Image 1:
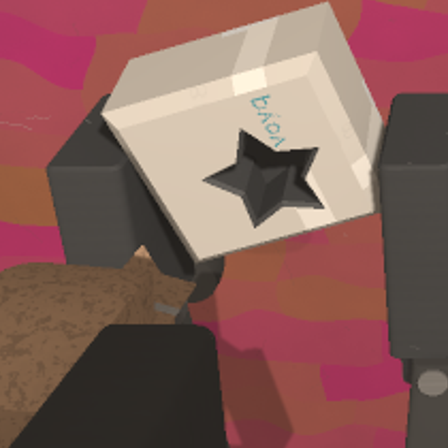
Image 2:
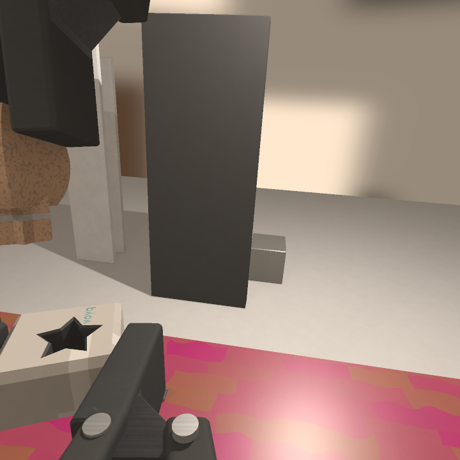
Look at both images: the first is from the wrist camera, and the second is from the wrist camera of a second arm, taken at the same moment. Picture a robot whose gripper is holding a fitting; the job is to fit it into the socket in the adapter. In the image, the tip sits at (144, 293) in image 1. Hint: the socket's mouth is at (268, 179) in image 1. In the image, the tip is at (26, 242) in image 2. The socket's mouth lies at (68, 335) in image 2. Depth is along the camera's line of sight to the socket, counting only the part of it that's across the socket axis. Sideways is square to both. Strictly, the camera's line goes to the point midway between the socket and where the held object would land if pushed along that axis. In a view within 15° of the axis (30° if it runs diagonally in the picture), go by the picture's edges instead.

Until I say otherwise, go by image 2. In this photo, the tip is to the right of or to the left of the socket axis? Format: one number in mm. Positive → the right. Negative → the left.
-6
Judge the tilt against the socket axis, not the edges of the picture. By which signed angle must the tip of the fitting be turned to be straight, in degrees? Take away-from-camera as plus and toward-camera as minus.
+14°
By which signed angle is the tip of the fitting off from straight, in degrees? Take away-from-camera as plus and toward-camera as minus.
-14°
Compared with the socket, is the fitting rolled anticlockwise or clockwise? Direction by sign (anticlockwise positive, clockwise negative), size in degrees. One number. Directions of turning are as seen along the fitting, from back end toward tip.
-22
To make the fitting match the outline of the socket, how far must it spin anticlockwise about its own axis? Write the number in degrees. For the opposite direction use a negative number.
22
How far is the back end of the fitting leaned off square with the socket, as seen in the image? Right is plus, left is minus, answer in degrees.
4°
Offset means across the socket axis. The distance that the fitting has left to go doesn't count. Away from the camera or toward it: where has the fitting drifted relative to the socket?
Away from it
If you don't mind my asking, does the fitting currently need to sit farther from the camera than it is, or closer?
closer
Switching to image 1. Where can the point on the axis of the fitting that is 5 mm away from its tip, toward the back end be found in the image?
(127, 316)
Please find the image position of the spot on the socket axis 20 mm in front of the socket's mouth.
(242, 280)
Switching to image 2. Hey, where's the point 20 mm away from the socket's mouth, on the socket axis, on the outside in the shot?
(57, 271)
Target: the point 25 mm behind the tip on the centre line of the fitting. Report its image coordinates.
(14, 141)
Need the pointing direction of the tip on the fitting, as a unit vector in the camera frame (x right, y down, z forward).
[0.04, 0.99, 0.12]
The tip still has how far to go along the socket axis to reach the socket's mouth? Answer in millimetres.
26 mm
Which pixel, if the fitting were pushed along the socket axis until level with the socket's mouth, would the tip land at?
(43, 325)
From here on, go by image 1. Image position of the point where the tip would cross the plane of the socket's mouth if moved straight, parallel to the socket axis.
(194, 158)
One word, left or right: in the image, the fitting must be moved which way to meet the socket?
right
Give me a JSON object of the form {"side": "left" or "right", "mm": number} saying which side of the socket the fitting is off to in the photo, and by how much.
{"side": "left", "mm": 10}
